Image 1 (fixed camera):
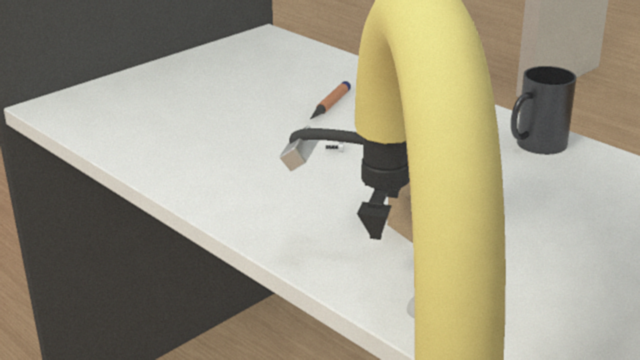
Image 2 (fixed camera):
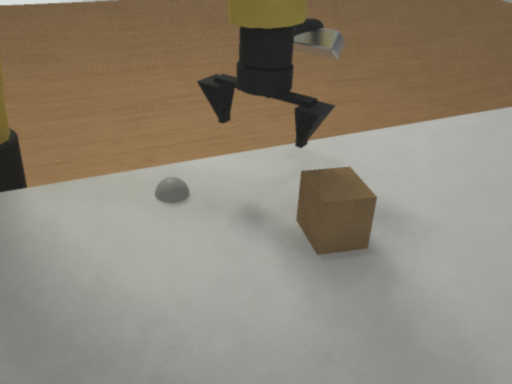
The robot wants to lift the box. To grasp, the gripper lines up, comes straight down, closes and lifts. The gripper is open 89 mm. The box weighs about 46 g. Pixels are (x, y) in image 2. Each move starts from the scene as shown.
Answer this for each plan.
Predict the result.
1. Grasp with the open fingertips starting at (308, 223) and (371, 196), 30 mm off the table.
It's held firmly, and lifts cleanly.
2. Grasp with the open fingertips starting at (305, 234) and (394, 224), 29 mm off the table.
It's held firmly, and lifts cleanly.
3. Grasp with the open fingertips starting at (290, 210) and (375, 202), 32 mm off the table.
It's held firmly, and lifts cleanly.
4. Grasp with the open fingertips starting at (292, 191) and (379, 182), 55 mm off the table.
It's held firmly, and lifts cleanly.
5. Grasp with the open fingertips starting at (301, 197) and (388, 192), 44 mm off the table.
It's held firmly, and lifts cleanly.
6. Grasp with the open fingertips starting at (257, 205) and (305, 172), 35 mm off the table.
The fingers miss it, and close on air.
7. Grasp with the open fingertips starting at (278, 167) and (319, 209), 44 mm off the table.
A finger hits the box on the way in.
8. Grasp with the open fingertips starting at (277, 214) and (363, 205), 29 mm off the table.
It's held firmly, and lifts cleanly.
